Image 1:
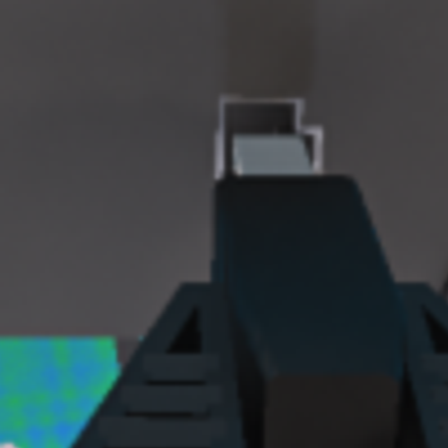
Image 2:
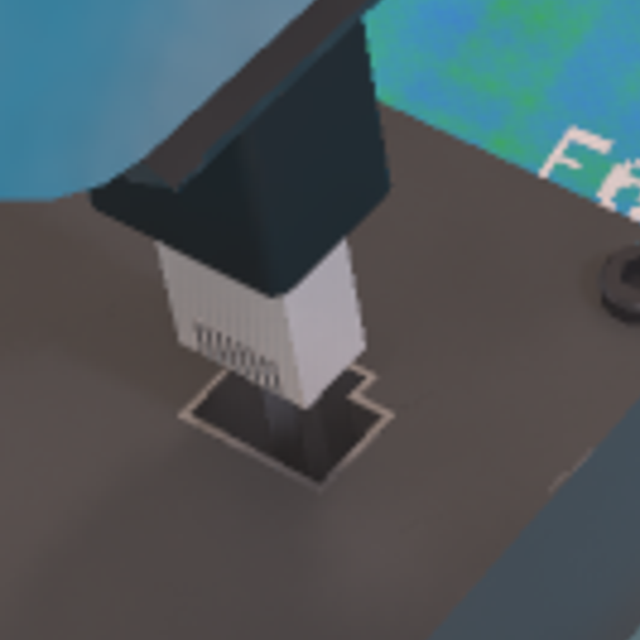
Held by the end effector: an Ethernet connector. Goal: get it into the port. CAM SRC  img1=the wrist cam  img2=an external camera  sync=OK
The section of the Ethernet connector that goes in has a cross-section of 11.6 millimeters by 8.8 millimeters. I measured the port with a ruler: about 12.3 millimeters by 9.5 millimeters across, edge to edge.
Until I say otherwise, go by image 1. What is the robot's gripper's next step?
It's lined up and straight, so push it straight in.
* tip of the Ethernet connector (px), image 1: [265, 190]
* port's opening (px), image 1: [258, 158]
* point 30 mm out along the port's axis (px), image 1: [293, 302]
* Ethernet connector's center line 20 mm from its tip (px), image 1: [289, 289]
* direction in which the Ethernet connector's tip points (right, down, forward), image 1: [-0.01, -0.25, 0.97]
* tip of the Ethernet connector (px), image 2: [272, 347]
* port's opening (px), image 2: [285, 415]
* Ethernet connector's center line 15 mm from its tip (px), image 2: [241, 198]
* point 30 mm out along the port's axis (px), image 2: [224, 118]
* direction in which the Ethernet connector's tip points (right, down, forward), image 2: [0.07, 0.76, 0.64]
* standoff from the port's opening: 7.4 mm
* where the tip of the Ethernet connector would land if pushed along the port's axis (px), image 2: [287, 416]
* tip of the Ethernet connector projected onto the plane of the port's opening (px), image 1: [257, 159]
